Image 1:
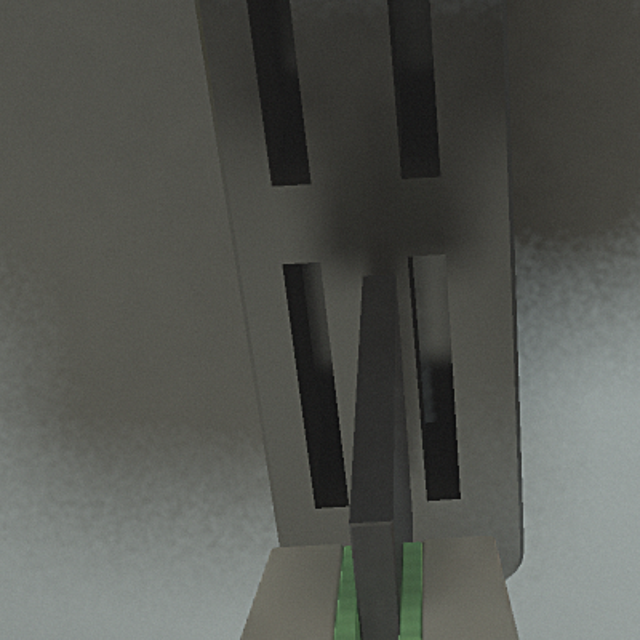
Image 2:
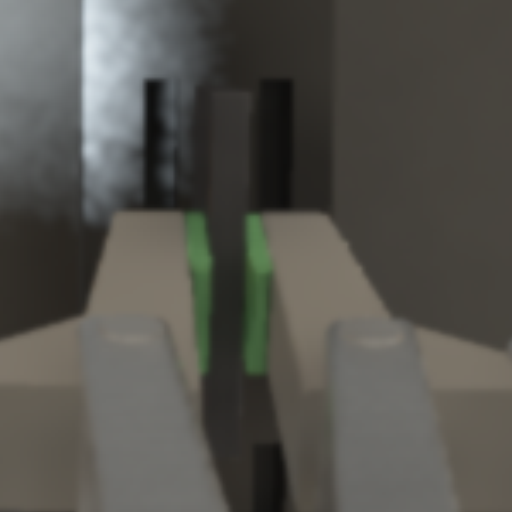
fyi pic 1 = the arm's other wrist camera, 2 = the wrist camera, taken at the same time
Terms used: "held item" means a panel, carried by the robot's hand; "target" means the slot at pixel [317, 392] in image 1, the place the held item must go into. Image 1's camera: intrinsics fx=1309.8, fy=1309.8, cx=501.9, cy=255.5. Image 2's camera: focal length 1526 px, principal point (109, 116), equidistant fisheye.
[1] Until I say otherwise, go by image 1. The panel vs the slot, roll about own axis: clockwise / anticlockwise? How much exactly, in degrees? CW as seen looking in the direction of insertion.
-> clockwise, 0.8 degrees

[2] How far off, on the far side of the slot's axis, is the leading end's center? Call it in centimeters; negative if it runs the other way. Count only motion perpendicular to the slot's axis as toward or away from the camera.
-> -0.2

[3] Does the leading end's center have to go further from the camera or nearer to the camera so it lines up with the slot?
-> further

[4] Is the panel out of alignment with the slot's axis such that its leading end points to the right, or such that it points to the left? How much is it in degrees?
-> 0.0 degrees

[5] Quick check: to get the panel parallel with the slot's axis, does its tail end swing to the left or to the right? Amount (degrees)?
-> 0.0 degrees
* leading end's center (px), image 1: (389, 403)
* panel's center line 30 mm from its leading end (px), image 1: (385, 597)
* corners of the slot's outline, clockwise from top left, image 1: (282, 264), (320, 262), (349, 506), (315, 508)
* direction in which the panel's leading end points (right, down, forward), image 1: [-0.06, -0.50, 0.86]
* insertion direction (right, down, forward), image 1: [-0.06, -0.50, 0.86]
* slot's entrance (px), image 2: (274, 224)
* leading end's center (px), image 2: (206, 231)
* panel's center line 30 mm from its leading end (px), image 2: (220, 266)
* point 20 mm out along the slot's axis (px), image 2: (291, 244)
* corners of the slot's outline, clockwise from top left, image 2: (258, 78), (293, 79), (289, 366), (254, 367)
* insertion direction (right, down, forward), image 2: [0.02, -0.03, 1.00]
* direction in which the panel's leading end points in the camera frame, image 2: [0.02, -0.03, 1.00]
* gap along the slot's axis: 0.4 cm
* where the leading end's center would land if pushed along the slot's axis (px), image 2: (204, 228)
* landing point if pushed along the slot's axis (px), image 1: (389, 384)
